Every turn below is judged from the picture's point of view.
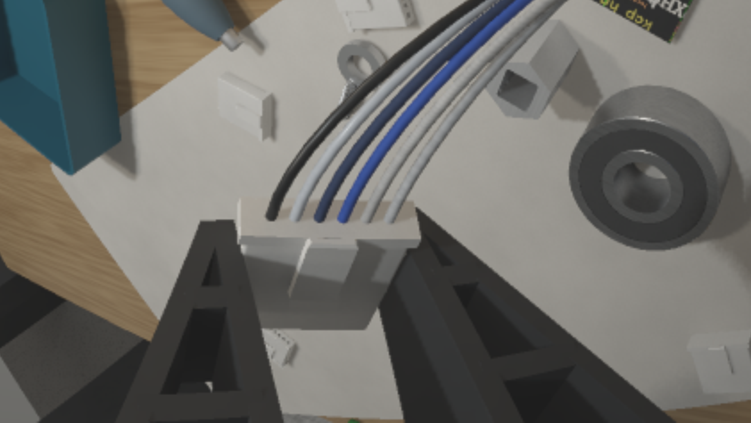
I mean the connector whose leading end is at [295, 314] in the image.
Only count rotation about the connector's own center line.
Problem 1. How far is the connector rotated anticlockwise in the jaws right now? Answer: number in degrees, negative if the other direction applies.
-6.9
